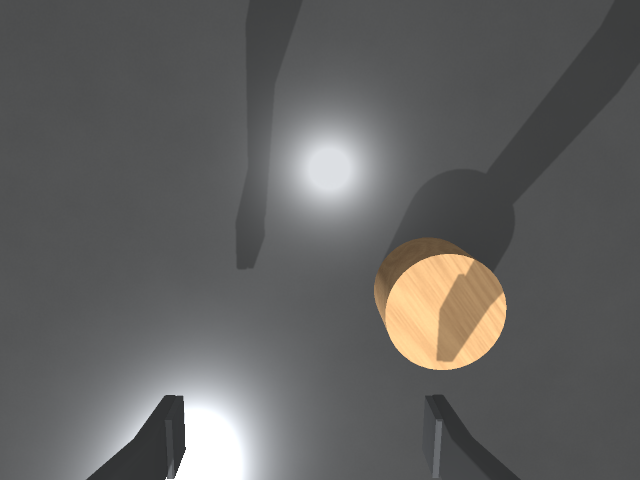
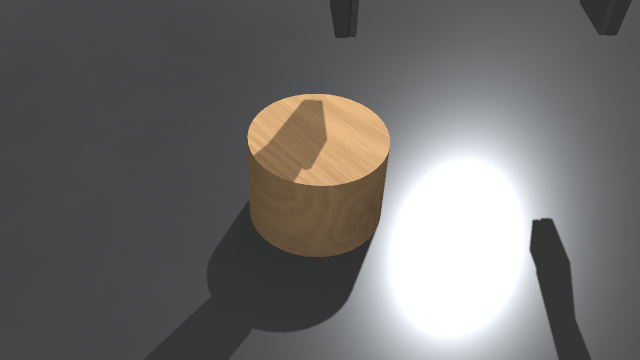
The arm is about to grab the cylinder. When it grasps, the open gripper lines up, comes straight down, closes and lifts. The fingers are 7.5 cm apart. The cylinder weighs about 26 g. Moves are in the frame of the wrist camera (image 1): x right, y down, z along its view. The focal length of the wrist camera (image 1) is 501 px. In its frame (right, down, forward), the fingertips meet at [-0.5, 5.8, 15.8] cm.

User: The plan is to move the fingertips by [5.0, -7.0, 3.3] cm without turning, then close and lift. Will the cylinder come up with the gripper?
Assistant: No

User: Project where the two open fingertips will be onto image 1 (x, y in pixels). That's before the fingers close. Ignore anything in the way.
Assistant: [339, 205] and [535, 207]

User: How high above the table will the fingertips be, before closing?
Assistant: 0.8 cm
